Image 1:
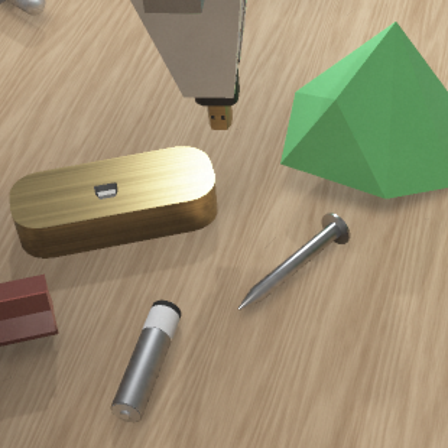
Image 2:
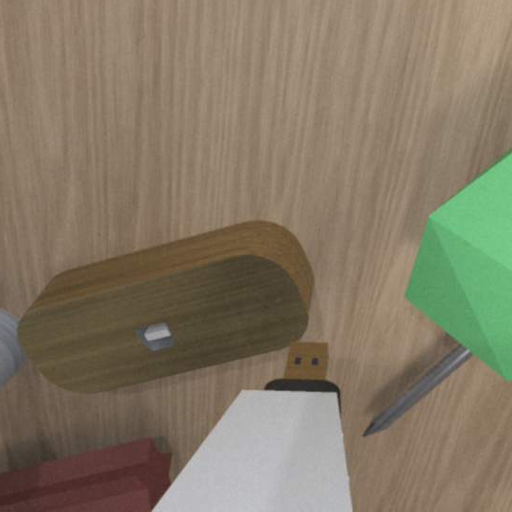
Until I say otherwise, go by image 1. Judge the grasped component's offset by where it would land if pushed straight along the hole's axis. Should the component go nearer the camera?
Yes
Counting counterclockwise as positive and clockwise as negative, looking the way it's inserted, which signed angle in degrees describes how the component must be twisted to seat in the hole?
18°
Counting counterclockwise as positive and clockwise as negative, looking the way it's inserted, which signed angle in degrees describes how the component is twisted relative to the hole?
-18°
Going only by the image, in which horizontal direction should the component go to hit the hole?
Leftward
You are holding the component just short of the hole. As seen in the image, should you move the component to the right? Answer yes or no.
No
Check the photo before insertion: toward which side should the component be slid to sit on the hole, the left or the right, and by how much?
The left, 44 mm
